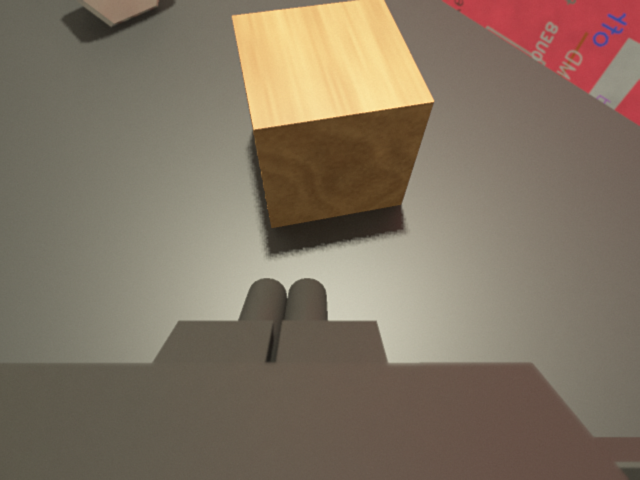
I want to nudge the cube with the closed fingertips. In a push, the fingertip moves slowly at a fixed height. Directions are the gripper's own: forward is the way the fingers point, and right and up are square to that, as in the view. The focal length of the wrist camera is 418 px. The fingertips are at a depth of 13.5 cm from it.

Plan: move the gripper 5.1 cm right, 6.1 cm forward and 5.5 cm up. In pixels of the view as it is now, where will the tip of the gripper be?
(415, 116)

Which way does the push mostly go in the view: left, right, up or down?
up

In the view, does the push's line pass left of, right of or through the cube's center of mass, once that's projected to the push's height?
Right of it

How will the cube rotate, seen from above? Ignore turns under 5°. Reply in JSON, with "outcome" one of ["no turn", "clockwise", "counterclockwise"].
{"outcome": "counterclockwise"}
